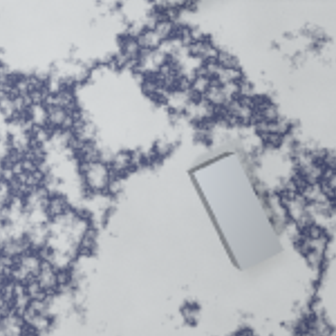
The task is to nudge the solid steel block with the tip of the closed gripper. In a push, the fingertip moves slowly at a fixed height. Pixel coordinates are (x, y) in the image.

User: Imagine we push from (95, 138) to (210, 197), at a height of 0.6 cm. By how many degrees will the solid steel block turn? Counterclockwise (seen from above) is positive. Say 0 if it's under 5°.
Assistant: -19
